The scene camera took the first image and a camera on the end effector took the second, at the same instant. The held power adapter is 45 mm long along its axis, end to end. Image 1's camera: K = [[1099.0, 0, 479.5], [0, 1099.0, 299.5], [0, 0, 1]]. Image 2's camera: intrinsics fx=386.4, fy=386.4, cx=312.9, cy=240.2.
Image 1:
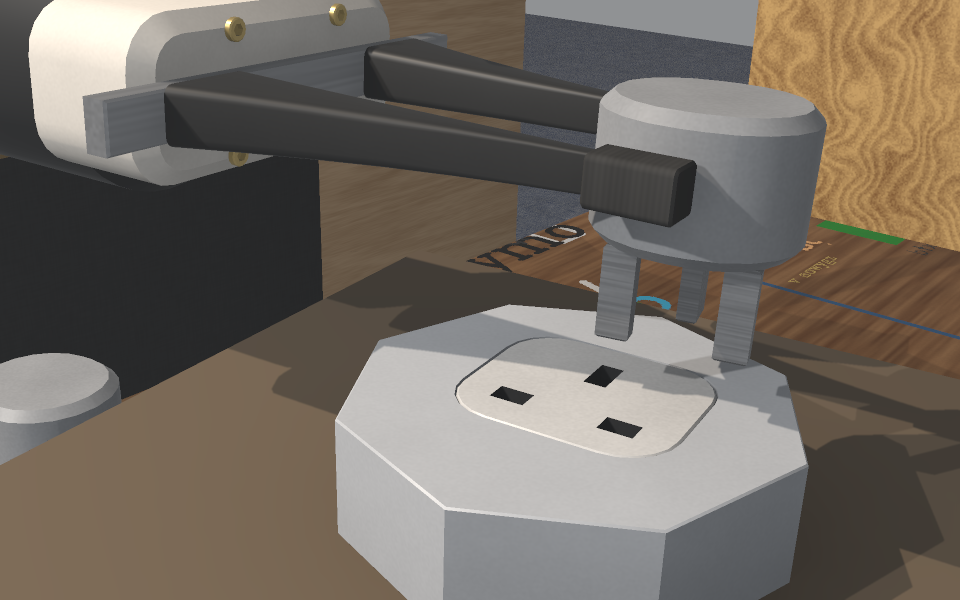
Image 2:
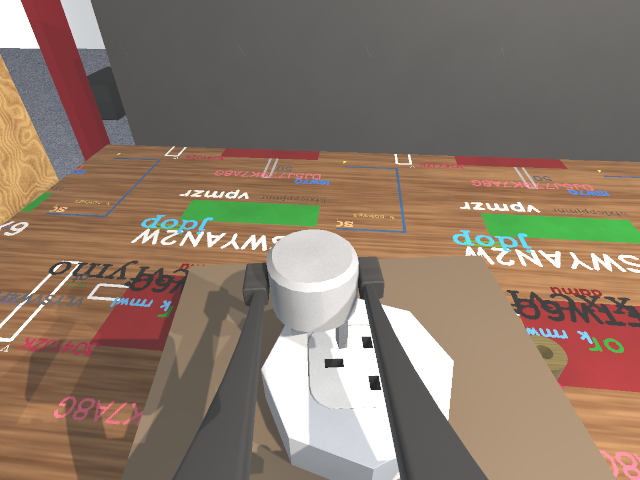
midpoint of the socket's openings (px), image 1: (587, 390)
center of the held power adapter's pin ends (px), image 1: (681, 329)
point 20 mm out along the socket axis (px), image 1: (594, 293)
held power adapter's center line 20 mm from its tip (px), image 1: (695, 230)
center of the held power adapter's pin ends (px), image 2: (315, 328)
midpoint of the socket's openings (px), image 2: (350, 362)
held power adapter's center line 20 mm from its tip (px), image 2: (314, 298)
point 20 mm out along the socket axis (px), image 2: (352, 334)
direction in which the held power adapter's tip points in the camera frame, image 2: [0.04, 0.81, 0.59]
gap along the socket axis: 10.1 mm
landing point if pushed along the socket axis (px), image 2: (316, 342)
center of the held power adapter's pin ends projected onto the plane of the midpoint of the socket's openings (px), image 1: (676, 376)

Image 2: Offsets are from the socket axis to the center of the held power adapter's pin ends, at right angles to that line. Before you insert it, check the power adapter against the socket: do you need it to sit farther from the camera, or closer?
Closer

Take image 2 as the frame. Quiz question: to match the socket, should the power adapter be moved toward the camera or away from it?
Toward it

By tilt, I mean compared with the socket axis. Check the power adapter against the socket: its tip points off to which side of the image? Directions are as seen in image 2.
Right

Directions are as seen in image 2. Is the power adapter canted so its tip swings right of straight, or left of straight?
Right

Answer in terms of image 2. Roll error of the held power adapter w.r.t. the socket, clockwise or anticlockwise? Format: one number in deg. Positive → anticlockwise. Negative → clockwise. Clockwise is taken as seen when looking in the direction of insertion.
9

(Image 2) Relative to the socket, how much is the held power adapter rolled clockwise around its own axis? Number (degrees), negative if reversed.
-9

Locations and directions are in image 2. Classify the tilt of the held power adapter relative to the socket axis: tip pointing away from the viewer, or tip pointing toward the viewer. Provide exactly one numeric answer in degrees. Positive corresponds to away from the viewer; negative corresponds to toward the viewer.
-1

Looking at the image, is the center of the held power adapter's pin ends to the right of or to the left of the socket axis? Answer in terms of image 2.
left

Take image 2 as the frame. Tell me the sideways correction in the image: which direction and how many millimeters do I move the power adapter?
Right, 16.4 mm

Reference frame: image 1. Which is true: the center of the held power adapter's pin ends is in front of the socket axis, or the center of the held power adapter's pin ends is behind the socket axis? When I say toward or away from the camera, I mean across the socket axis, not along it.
behind

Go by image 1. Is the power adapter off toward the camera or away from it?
away
